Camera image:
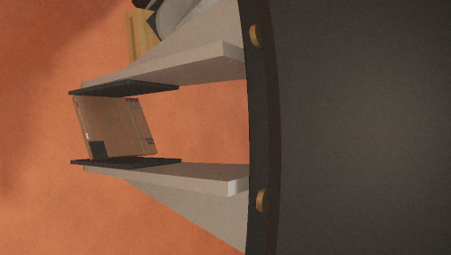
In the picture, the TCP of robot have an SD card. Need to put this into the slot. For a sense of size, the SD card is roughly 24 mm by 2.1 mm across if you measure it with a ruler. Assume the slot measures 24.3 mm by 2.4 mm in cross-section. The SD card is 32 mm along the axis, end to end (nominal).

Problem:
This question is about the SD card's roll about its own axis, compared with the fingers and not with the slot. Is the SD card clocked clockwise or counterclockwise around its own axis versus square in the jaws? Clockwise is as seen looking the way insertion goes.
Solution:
counterclockwise

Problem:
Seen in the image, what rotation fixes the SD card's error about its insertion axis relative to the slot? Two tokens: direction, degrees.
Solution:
clockwise 24

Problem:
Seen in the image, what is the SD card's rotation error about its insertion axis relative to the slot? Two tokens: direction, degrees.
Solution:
anticlockwise 24

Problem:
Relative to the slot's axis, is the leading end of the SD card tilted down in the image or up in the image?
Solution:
down

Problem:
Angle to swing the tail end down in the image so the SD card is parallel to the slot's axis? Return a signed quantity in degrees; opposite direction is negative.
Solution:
4

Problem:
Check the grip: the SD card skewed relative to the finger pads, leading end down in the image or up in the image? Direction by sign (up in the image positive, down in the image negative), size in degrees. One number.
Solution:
0

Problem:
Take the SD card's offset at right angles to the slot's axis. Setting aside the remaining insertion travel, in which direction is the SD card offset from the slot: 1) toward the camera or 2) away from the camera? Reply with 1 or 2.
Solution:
1

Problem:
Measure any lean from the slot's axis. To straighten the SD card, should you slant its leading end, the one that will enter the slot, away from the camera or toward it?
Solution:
toward

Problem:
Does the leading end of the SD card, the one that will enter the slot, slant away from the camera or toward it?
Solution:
away

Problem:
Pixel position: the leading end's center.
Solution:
(146, 126)

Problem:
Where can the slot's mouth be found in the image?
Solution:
(133, 44)

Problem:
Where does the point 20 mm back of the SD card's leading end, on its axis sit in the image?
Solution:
(108, 126)

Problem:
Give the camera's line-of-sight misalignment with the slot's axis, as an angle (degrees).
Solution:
51

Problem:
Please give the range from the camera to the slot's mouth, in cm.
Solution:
14.4 cm

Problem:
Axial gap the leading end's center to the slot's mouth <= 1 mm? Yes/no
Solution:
yes

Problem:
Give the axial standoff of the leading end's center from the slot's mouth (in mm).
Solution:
0.3

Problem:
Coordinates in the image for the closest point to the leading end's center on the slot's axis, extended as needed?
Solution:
(133, 44)

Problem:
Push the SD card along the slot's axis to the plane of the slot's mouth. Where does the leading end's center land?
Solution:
(147, 125)
